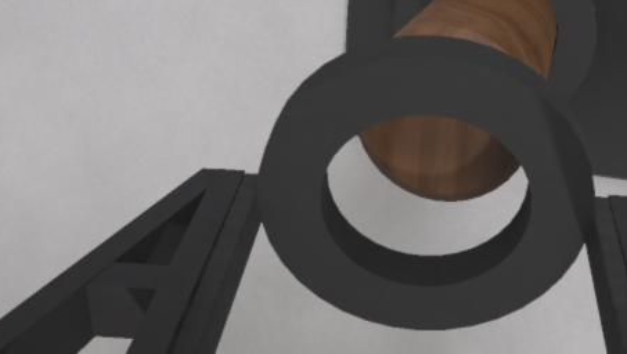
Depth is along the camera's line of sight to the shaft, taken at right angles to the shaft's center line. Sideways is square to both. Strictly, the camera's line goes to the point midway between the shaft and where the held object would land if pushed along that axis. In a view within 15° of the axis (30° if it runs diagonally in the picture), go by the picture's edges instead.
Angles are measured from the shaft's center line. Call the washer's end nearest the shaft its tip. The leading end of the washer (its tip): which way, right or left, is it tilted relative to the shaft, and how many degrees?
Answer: Left, 14°

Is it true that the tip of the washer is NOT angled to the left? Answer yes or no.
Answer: no

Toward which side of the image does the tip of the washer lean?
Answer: Left

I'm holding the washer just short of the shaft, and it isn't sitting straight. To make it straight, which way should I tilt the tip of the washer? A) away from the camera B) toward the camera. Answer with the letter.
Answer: A

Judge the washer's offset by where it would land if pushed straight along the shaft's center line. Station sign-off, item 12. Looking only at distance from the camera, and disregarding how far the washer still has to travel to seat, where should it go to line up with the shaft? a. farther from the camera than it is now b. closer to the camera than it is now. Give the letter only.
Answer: b

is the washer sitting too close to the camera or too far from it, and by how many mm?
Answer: too far from the camera, 4.4 mm
